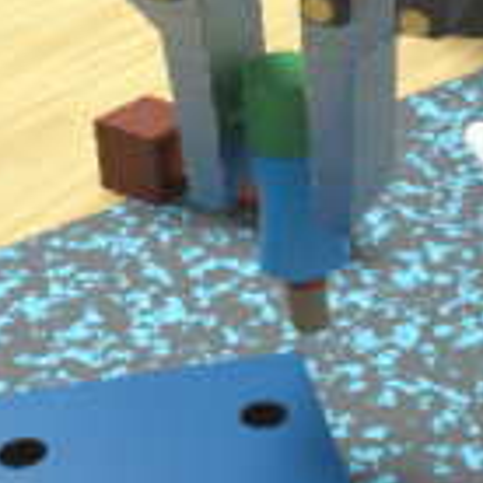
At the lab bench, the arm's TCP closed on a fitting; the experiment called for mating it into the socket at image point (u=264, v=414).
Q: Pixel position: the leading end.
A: (310, 323)
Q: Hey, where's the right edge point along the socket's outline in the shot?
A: (287, 412)
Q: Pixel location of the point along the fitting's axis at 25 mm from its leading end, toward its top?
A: (297, 206)
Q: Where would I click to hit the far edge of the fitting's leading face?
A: (309, 312)
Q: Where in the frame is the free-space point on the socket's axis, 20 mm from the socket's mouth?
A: (257, 316)
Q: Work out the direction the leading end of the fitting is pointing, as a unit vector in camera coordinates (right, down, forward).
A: [0.07, 0.85, 0.52]
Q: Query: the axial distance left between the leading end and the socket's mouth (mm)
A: 6.4 mm
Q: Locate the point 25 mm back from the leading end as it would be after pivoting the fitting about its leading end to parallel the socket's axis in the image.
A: (303, 202)
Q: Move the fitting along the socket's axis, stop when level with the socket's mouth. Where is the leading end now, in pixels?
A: (311, 353)
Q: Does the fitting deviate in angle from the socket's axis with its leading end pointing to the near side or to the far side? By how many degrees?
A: far side, 3 degrees
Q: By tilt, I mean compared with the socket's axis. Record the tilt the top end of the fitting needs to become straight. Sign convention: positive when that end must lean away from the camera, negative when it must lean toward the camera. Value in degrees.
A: 3°
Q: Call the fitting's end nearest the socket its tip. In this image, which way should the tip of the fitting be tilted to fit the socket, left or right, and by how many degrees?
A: Left, 3 degrees
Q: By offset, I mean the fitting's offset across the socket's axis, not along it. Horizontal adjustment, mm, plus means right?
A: -9.1 mm
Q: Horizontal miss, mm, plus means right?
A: 9.1 mm
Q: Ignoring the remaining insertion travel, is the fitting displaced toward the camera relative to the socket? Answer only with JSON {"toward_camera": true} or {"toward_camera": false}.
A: {"toward_camera": false}
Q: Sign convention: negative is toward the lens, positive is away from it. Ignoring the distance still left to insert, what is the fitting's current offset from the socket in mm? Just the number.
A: 18.6
